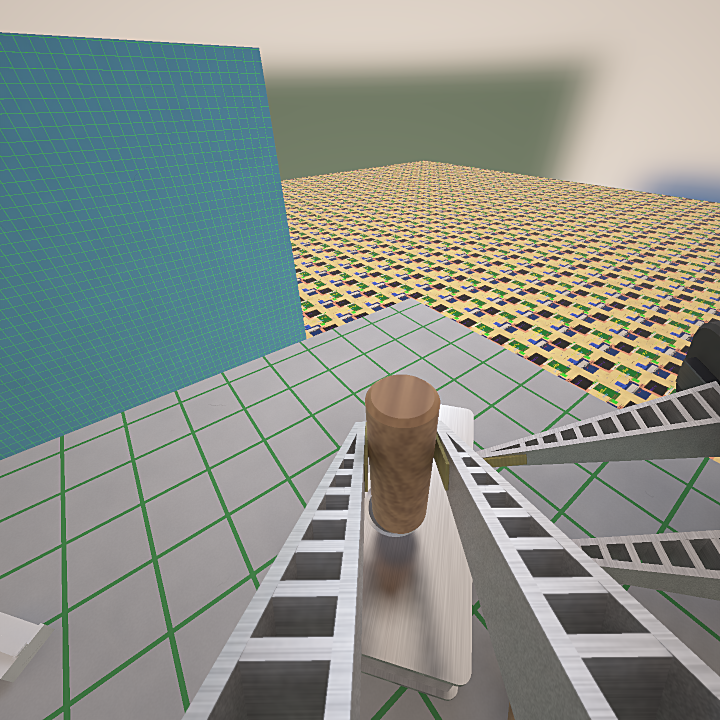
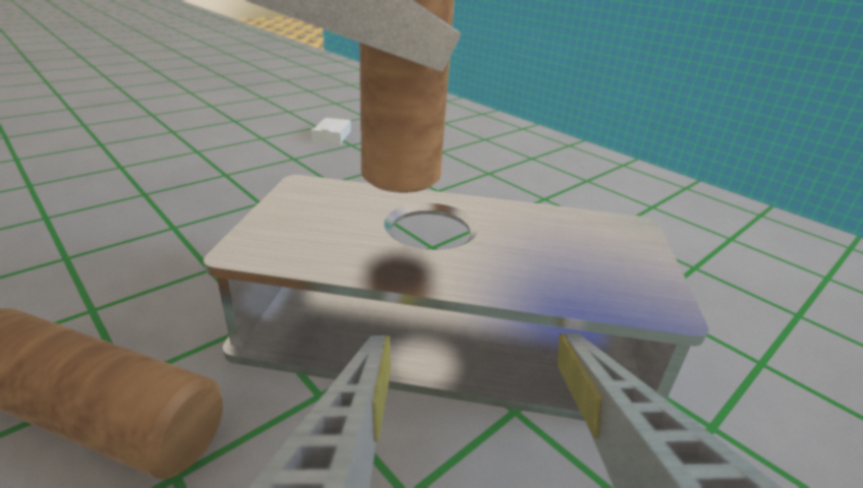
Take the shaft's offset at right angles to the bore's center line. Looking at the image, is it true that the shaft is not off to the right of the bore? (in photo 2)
Yes
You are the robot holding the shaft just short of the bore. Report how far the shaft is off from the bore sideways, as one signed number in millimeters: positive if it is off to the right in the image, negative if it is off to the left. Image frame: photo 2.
-9 mm
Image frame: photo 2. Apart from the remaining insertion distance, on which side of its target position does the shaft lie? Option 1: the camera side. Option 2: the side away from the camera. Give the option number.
1
